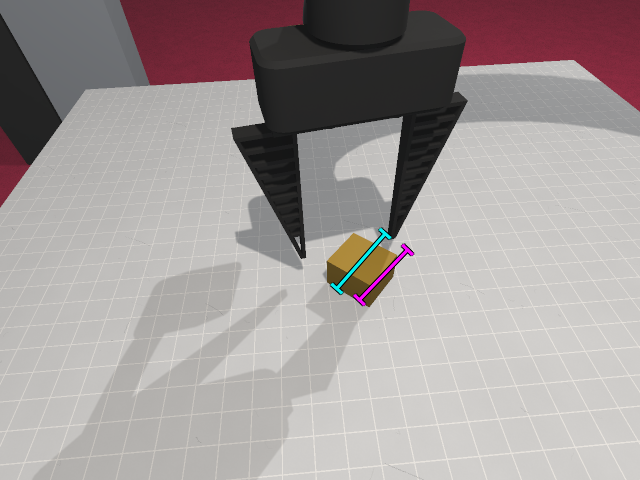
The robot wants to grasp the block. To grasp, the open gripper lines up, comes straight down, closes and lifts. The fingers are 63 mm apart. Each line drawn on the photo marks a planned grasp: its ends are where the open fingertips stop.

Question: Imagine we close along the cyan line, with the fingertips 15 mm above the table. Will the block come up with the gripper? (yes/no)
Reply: yes
